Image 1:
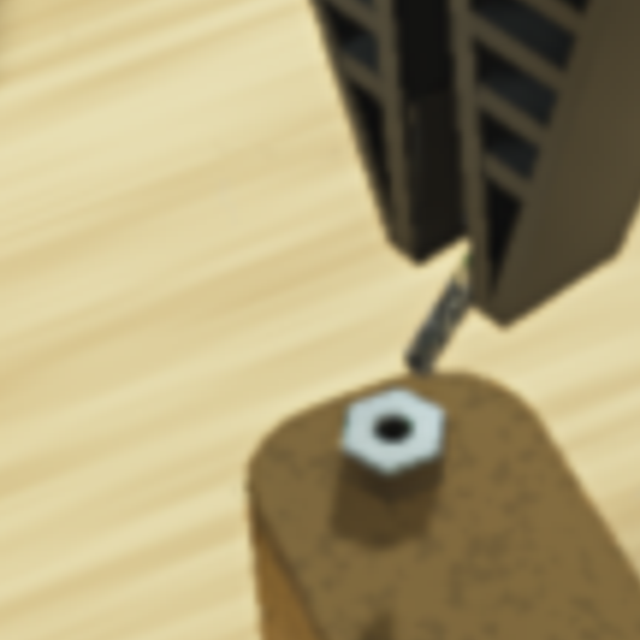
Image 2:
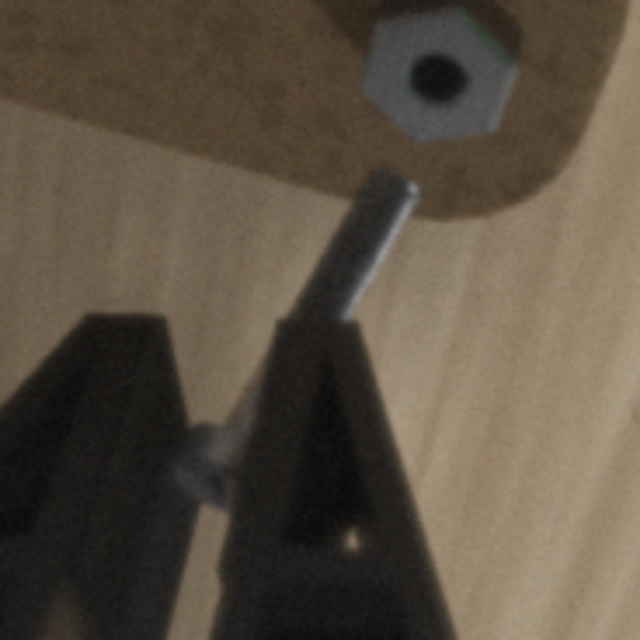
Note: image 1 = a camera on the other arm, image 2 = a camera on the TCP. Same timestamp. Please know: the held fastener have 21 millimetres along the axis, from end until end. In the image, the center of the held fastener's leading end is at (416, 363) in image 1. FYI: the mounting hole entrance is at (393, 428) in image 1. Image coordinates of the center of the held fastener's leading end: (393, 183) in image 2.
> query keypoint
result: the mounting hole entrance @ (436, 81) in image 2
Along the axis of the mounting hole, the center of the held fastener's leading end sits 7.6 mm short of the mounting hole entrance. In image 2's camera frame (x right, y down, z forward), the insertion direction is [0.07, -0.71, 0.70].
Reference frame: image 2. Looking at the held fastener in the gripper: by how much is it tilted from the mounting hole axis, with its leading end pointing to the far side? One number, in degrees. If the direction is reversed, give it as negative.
-21
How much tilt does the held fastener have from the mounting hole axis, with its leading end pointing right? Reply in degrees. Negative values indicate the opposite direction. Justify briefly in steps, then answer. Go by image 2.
Leading end at (393, 183)
20 mm back along its center line: (227, 473)
If it were straight, that would be at (344, 425)
The difference has a component of 108.6 px left
At about 20.08 px/mm, that's 108.6 / 20.08 = 5.4 mm
Its back end leans asin(5.4 / 20) = 16° that way, so its leading end points right
Final answer: 16
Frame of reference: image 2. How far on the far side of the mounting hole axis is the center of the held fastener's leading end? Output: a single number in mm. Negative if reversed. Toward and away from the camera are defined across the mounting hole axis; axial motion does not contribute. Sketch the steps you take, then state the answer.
Image 2: leading end at (393, 183), mounting hole at (436, 81)
Image 1: leading end at (416, 363), mounting hole at (393, 428)
Let g be the gap along the axis, d the offset away from image 2's camera, and s the offset to the right in image 2
s ≈ -1.2 mm
In image 2 it looks 5.9 mm out along the axis: 0.56 g + 0.83 d + 0.01 s = 5.9
In image 1 it looks 2.4 mm across the axis (right is positive): 0.9 d - 0.43 s = 2.4
Solving: g = 7.5 mm, d = 2.1 mm
Final answer: 2.1
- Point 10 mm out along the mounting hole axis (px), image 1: (386, 341)
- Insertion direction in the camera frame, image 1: [0.08, 0.86, 0.50]
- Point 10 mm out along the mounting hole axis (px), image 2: (416, 184)
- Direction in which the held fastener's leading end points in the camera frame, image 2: [0.40, -0.82, 0.42]
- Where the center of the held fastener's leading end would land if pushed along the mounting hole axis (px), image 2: (409, 106)
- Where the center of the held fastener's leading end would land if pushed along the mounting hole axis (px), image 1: (421, 428)
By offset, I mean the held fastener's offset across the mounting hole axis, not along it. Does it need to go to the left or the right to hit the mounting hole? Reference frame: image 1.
left
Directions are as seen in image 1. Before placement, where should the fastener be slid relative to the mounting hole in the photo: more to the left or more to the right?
It should be slid more to the left.
